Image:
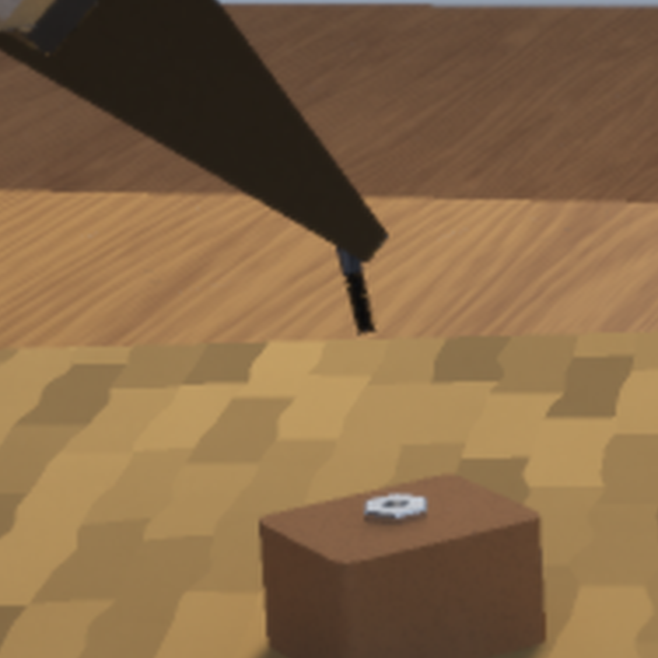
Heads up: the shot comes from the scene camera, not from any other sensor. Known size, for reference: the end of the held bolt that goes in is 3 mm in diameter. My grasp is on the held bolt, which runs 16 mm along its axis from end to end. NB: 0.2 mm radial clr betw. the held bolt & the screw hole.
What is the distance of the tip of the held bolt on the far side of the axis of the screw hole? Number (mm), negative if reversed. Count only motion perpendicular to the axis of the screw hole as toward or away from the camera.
5.3
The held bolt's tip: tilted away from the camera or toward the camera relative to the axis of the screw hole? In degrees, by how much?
Can't tell exactly from this view: somewhere between 46.0° toward and 12.0° toward. I'd look again from closer, or from another side.
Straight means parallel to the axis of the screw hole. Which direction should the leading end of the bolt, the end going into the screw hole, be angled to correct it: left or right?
left
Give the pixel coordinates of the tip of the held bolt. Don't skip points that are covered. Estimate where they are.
(367, 332)
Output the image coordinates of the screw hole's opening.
(395, 503)
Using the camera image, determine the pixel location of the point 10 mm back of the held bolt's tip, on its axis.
(349, 258)
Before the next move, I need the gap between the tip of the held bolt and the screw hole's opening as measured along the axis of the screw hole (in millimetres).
21.8
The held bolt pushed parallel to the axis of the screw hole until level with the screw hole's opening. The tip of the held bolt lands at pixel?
(377, 492)
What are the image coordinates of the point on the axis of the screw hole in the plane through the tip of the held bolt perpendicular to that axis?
(385, 342)
